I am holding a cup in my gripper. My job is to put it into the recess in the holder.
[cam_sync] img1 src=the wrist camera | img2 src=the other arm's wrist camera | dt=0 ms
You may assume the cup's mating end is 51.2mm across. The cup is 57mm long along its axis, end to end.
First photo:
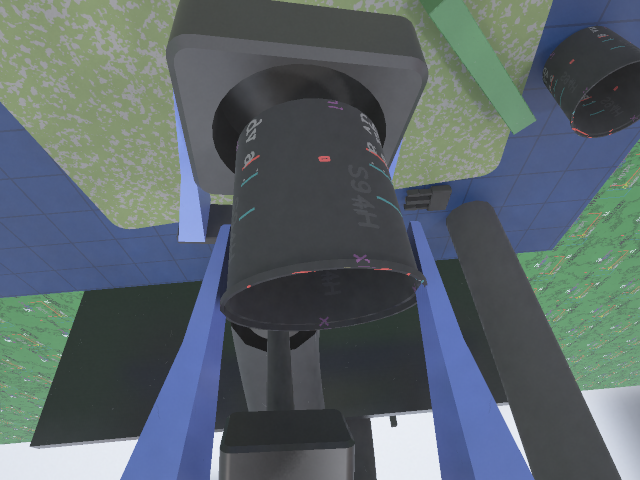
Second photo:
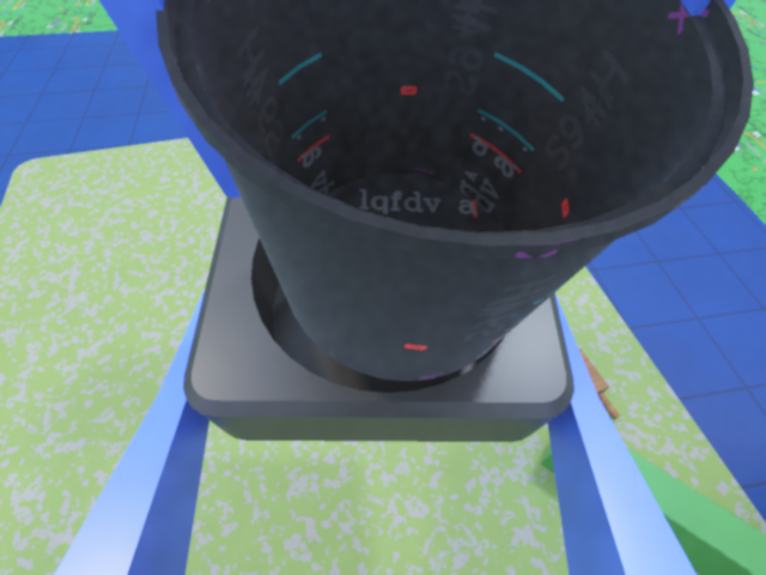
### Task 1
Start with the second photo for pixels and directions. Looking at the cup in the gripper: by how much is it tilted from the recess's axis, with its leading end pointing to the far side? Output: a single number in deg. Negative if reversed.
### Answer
4

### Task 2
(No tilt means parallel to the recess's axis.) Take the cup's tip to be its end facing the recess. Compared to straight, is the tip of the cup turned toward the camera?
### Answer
No

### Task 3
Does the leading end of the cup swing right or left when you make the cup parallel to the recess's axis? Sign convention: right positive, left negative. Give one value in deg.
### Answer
3

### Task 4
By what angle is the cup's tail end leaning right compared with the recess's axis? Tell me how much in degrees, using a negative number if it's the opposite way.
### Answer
3

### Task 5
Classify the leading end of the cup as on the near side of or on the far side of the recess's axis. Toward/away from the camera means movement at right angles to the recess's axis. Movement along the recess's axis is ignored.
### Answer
Near side

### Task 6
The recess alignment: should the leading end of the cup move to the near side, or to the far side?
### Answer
Far side

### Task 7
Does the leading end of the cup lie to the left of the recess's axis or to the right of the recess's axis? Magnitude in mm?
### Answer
3 mm right
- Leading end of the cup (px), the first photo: (308, 154)
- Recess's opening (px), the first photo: (300, 142)
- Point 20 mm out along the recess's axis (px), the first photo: (302, 186)
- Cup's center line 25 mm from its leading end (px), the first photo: (315, 213)
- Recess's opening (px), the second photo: (387, 260)
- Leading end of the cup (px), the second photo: (402, 265)
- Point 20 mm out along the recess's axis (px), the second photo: (389, 200)
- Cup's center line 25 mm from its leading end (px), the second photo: (417, 192)
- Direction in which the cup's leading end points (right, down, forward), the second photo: [-0.06, 0.44, 0.90]
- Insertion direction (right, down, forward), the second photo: [-0.01, 0.50, 0.86]
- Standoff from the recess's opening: 2 mm
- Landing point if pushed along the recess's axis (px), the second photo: (401, 271)
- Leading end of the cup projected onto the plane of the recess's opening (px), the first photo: (308, 149)
